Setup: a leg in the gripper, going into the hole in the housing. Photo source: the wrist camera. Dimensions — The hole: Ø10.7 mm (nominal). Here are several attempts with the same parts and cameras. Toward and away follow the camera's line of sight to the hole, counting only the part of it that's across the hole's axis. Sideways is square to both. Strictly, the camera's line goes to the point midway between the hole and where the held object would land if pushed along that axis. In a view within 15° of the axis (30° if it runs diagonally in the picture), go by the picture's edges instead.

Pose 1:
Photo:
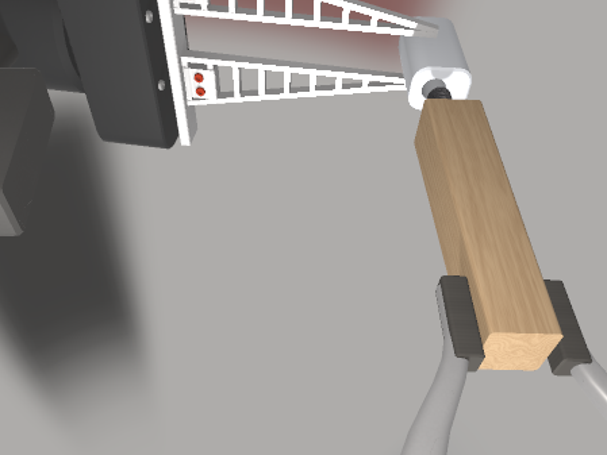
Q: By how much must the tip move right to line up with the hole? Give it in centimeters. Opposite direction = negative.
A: -0.11
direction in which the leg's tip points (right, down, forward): [0.01, -0.75, 0.66]
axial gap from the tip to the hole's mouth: 1.04 cm

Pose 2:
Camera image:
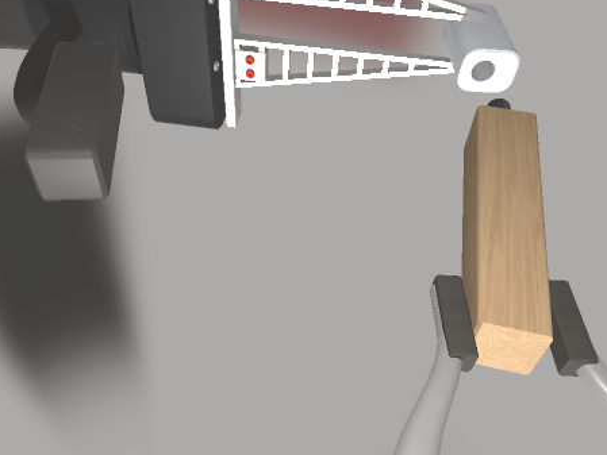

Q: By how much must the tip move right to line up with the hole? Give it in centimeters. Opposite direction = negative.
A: -0.03
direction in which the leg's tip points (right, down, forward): [0.24, -0.71, 0.67]
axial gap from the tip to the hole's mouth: 2.99 cm

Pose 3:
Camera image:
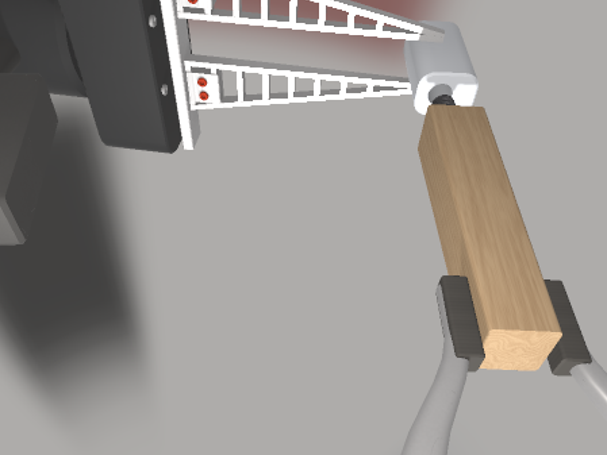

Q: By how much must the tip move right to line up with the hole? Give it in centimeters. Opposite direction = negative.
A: 0.01
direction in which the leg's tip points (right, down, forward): [0.03, -0.73, 0.68]
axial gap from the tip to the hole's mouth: 0.69 cm

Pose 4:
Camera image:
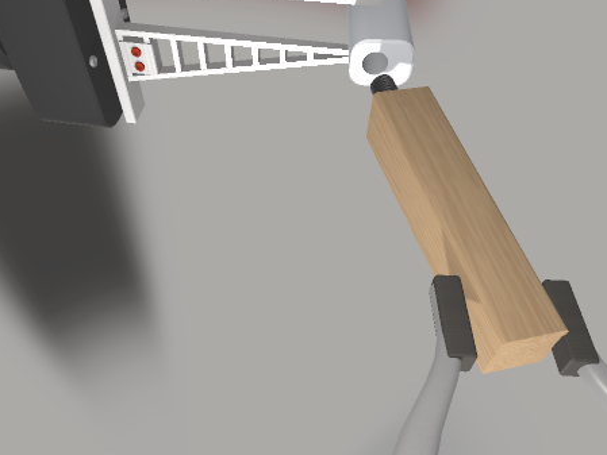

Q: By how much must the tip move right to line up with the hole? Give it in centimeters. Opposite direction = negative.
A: -0.16
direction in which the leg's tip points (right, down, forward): [-0.22, -0.78, 0.58]
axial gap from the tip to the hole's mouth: 0.80 cm

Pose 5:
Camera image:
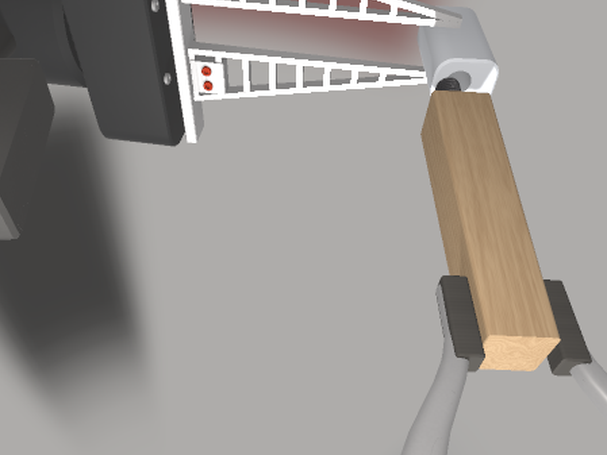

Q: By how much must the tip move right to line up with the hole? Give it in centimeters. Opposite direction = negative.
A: 0.45
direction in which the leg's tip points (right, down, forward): [0.03, -0.78, 0.62]
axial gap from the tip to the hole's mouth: 0.04 cm

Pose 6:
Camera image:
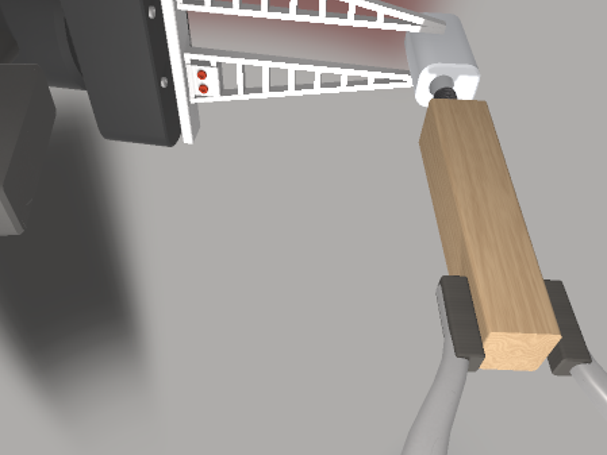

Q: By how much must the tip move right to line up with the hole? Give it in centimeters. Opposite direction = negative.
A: 0.00
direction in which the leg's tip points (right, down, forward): [0.03, -0.75, 0.66]
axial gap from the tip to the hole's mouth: 0.82 cm

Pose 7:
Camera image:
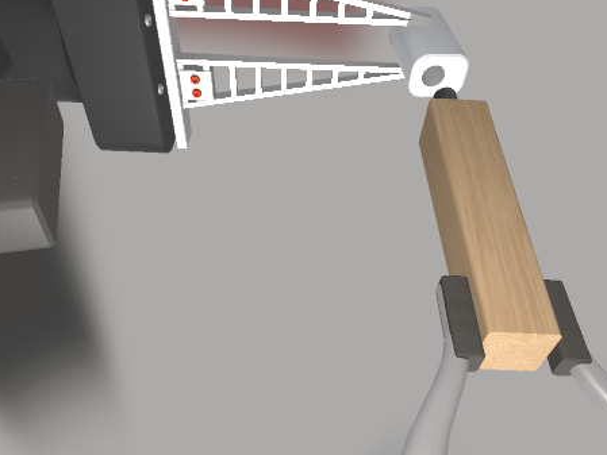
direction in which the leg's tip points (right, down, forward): [0.03, -0.75, 0.66]
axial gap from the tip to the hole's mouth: 2.24 cm

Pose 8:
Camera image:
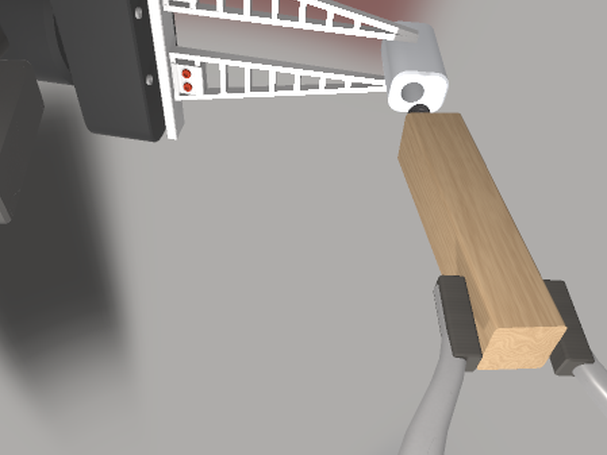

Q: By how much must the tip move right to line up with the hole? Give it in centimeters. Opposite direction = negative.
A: -0.06
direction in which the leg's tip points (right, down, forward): [-0.06, -0.70, 0.71]
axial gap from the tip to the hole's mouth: 1.86 cm
